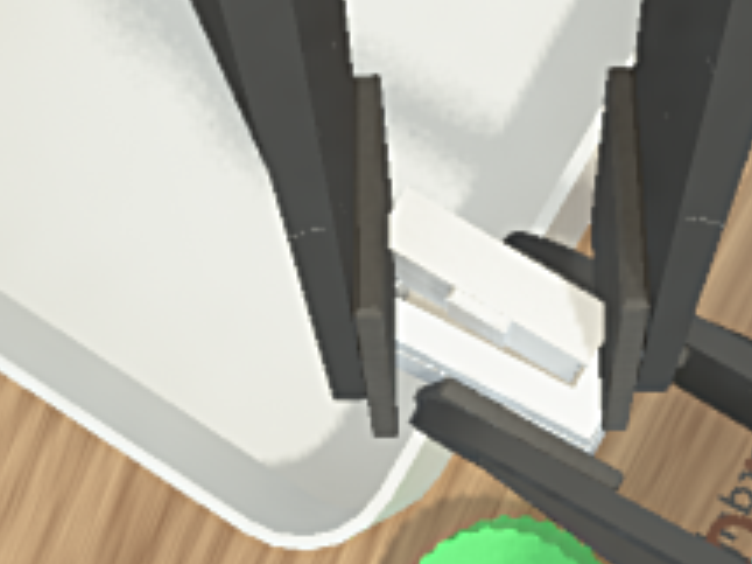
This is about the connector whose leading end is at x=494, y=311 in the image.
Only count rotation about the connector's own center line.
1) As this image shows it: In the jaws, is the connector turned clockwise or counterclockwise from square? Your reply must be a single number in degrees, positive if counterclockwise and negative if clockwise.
-31.9

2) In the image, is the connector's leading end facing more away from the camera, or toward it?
away
